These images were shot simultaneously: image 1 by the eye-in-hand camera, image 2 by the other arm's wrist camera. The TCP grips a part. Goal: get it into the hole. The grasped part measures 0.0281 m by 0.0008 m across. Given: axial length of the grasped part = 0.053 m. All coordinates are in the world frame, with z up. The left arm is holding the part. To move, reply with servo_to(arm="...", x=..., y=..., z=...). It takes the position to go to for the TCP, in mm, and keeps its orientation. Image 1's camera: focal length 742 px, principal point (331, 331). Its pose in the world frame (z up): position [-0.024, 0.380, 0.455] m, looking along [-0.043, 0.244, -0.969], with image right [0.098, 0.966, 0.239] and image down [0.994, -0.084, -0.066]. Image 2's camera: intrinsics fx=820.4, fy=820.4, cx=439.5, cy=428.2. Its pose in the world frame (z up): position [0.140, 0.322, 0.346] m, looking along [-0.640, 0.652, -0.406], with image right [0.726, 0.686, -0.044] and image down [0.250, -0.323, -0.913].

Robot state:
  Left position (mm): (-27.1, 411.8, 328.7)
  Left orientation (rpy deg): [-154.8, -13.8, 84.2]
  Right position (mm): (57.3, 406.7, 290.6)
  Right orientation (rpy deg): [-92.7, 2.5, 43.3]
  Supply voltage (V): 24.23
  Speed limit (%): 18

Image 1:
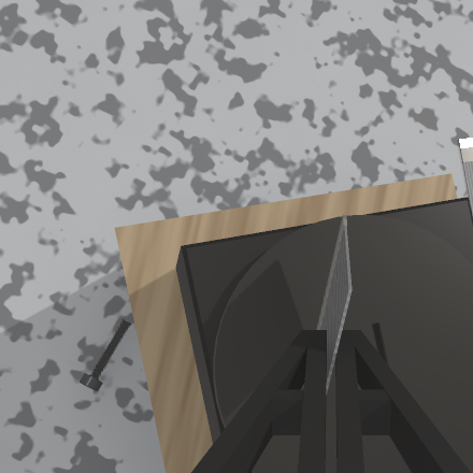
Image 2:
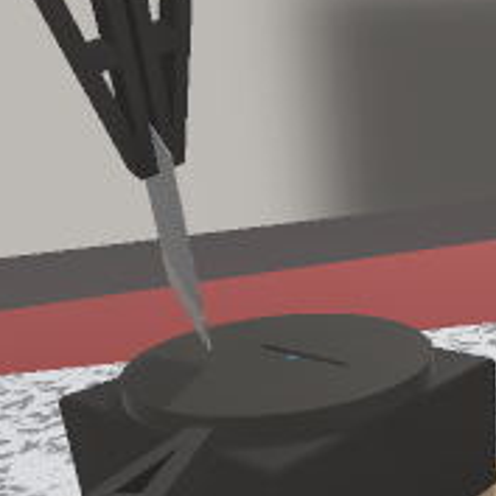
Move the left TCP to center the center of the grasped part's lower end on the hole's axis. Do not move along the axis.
servo_to(arm="left", x=-0.9, y=425.9, z=328.7)

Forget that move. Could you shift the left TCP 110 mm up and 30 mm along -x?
servo_to(arm="left", x=-57.1, y=411.8, z=438.7)
